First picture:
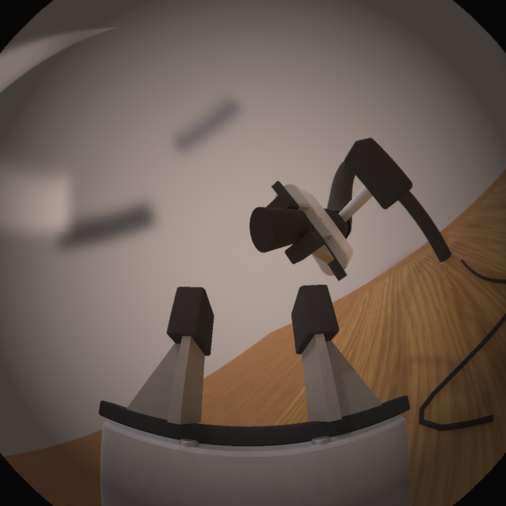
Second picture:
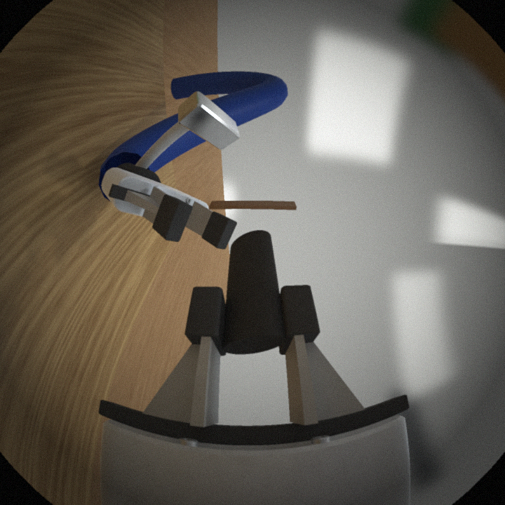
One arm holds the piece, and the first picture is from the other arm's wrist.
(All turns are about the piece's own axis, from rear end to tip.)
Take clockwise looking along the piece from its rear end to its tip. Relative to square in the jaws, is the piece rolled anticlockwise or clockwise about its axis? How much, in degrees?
anticlockwise, 31°
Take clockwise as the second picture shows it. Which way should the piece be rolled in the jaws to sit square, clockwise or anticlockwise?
clockwise
